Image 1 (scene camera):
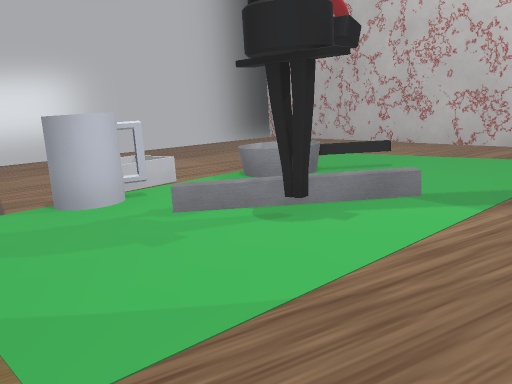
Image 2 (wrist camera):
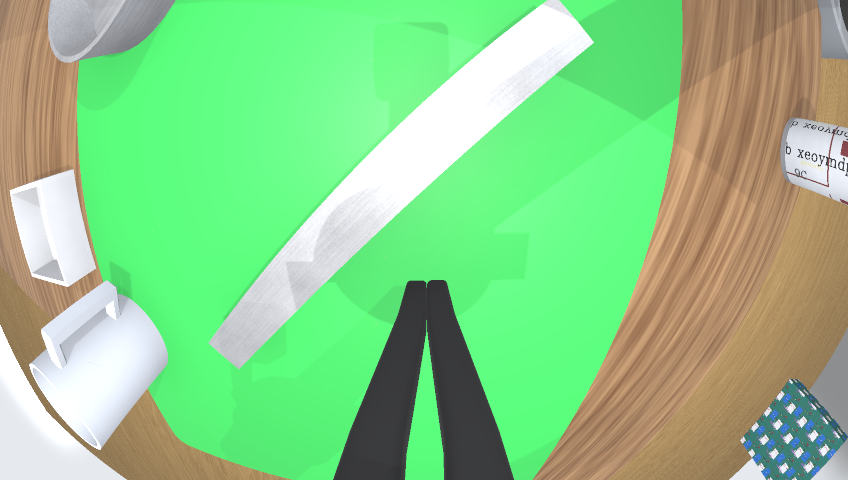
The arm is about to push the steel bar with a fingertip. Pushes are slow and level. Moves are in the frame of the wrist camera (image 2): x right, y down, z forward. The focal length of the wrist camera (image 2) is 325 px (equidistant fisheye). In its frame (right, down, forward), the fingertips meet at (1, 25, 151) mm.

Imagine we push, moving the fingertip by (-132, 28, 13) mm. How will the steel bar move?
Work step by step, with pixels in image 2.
The push goes from (427, 292) to (210, 326).
In image 2, it goes mostly left.
The center of mass is at (355, 209).
The push's line passes below the center of mass.
Pushing left, below the center of mass, turns it clockwise.
Answer: It slides, and turns clockwise by about 15° (seen from above).

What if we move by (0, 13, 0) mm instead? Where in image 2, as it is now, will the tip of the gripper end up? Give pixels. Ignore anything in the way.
(427, 318)

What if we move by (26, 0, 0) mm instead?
(481, 291)

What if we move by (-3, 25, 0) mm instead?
(420, 342)

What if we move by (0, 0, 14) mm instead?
(426, 287)
